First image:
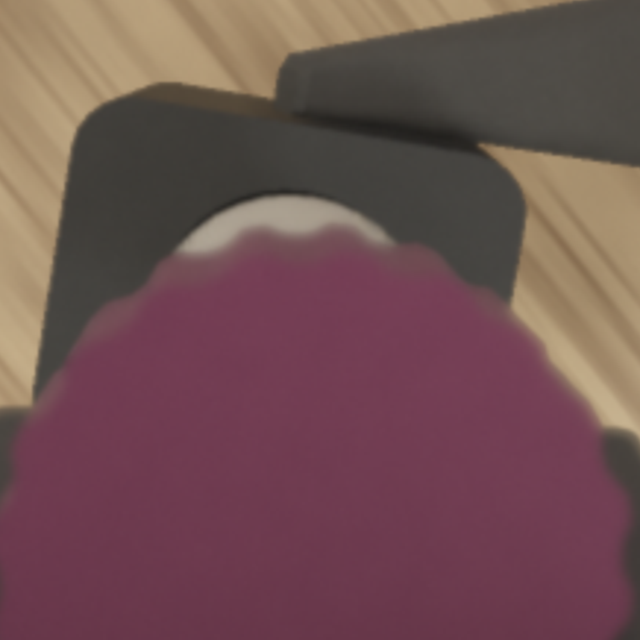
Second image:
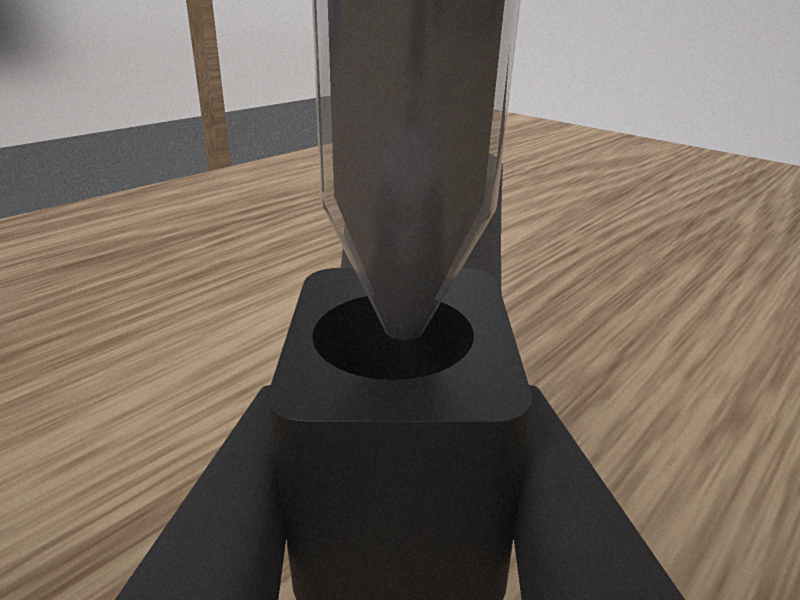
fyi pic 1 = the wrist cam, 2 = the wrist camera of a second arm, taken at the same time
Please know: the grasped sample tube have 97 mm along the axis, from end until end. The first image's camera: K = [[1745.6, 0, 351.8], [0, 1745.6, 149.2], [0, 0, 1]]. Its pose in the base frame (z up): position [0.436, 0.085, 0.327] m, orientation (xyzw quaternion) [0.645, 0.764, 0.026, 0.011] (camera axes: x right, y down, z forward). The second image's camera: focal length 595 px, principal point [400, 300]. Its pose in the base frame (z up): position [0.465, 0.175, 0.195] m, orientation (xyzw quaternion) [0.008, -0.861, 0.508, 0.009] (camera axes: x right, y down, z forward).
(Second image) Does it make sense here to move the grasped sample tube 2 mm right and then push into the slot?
Not yet. That move goes the wrong way. Swing the grasped sample tube's tail end 2° away from the camera, pivoting on its tip. Shift the grasped sample tube 2 mm left. Then guide it straight in.
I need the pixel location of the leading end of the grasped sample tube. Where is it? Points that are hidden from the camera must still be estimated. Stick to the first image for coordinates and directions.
[285, 302]
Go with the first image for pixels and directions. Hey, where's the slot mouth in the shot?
[285, 320]
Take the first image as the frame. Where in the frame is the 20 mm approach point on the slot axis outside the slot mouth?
[280, 356]
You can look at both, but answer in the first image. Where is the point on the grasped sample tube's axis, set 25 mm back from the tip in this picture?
[289, 341]
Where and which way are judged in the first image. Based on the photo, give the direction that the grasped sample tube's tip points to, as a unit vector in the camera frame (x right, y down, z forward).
[-0.05, -0.06, 1.00]
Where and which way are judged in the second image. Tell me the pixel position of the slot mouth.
[393, 331]
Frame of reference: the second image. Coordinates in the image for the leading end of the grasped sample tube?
[404, 329]
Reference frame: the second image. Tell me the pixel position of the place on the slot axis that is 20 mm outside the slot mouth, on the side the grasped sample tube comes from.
[392, 225]
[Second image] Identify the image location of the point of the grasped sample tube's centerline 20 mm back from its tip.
[407, 224]
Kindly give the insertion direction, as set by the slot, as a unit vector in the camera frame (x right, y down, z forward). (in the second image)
[0.00, 0.87, 0.48]
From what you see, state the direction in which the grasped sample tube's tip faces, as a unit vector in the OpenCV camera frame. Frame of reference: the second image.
[-0.03, 0.86, 0.52]
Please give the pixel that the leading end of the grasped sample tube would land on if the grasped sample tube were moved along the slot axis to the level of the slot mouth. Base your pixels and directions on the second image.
[404, 330]
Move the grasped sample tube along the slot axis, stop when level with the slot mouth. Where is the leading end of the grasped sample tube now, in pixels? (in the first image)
[285, 302]
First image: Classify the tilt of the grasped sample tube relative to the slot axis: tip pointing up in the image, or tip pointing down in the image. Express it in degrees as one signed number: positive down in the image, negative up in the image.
1
